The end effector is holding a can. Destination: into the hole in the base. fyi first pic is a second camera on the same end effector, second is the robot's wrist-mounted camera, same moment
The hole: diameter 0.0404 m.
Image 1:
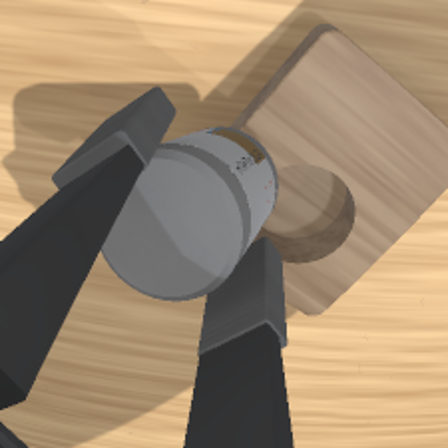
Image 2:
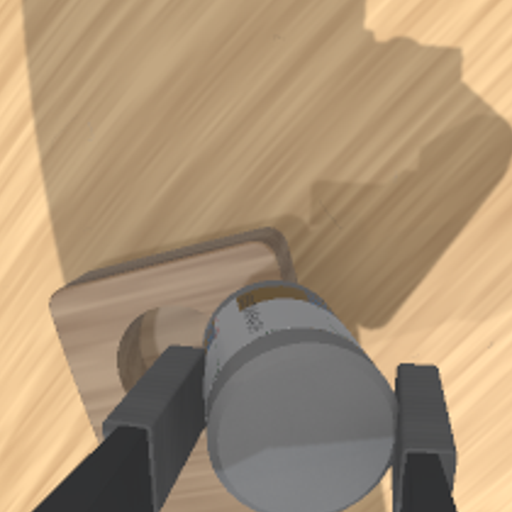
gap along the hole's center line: 10 mm
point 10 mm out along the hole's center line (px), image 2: [170, 383]
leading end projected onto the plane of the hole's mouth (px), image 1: [224, 172]
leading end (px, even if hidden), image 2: [272, 347]
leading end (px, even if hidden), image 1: [222, 182]
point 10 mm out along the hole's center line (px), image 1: [302, 228]
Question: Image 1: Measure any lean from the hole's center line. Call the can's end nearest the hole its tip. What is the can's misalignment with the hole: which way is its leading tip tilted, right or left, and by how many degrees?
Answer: Right, 10 degrees
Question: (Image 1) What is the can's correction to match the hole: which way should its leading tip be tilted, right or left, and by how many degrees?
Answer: Left, 10 degrees
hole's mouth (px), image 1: [300, 216]
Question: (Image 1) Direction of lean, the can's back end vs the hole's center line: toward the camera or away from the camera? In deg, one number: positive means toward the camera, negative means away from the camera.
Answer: 11
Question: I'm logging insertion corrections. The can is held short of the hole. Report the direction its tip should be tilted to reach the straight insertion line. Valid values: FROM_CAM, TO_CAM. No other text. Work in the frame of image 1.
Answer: TO_CAM
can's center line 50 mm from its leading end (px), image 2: [300, 421]
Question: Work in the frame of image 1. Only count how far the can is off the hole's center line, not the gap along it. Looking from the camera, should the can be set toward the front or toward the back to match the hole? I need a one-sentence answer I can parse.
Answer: It should be set toward the back.
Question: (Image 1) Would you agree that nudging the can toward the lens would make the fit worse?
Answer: Yes
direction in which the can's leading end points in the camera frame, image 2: [-0.24, -0.19, 0.95]
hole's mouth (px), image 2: [179, 370]
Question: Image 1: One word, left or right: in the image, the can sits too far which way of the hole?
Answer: left
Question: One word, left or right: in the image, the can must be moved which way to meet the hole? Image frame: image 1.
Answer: right
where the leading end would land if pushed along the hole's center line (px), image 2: [277, 335]
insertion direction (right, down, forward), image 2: [0.02, -0.23, 0.97]
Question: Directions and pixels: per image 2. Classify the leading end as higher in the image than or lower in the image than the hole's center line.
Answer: higher
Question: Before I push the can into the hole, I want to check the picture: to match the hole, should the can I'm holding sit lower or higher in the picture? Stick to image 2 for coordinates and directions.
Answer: lower
